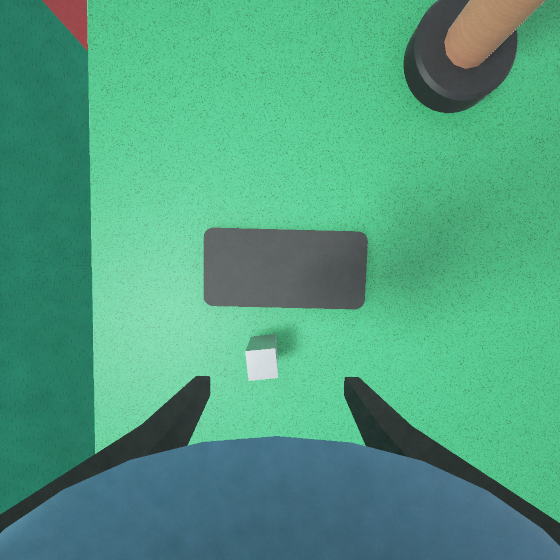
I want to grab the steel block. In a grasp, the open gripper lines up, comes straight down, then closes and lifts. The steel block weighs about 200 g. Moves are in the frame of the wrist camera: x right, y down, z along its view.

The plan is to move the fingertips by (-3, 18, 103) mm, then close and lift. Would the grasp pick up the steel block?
Yes

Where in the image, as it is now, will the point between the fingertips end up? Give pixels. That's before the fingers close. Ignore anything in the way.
(275, 353)

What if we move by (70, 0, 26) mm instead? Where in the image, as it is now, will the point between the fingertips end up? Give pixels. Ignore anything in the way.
(397, 365)

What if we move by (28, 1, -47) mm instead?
(379, 468)

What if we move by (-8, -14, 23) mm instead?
(263, 341)

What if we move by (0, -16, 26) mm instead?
(277, 337)

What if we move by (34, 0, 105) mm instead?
(315, 333)

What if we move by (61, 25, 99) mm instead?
(346, 363)

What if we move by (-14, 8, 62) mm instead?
(259, 358)

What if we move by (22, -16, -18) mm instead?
(333, 366)
